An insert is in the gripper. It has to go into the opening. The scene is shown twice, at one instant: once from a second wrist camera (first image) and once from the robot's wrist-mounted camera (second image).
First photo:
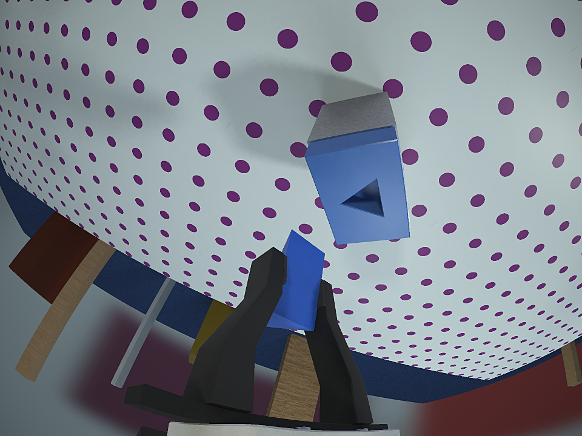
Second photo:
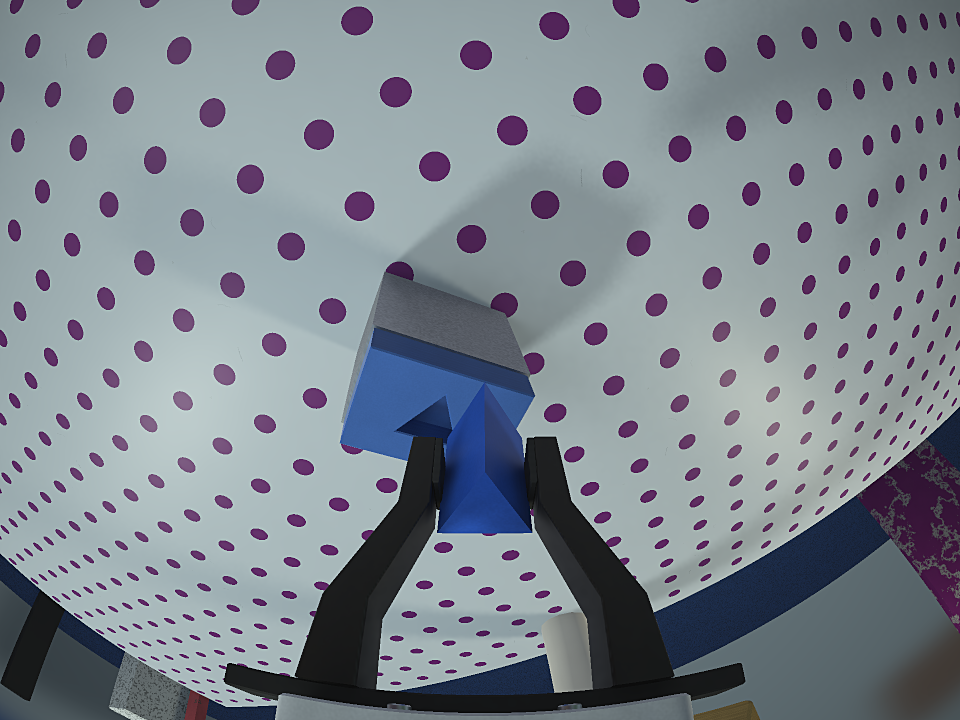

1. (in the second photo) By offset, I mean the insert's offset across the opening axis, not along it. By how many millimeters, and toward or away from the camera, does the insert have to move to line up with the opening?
31.1 mm away from the camera.

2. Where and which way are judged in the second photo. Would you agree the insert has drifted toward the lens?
Yes

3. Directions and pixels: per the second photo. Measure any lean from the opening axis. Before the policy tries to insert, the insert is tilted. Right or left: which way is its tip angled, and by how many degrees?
Right, 7 degrees

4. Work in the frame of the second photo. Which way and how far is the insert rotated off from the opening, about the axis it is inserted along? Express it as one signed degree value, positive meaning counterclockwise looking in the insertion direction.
+23°

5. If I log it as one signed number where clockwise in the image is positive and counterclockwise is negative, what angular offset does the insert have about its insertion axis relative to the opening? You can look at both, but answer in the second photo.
-23°

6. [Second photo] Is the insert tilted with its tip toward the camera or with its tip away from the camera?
It's tilted 4° with its tip away from the camera.

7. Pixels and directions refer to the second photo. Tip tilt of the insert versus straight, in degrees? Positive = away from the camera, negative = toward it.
+4°

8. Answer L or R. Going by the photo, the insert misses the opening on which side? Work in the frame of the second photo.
R
